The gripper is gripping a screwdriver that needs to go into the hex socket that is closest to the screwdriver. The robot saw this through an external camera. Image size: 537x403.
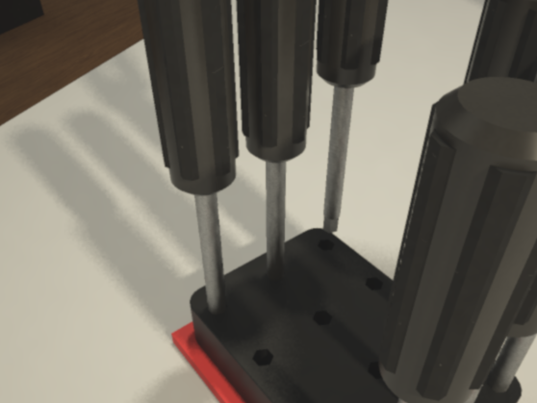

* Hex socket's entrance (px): (326, 244)
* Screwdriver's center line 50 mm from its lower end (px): (338, 148)
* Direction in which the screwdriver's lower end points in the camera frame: [-0.02, 0.76, 0.65]
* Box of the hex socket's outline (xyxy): [317, 239, 334, 250]
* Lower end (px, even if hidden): (330, 228)
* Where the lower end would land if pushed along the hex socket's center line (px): (328, 243)
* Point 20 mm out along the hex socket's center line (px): (328, 216)
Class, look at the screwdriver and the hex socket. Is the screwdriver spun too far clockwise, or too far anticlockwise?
anticlockwise
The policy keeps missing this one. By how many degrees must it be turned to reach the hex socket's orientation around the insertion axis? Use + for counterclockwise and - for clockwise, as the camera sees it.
-12°
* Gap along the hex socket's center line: 11.2 mm
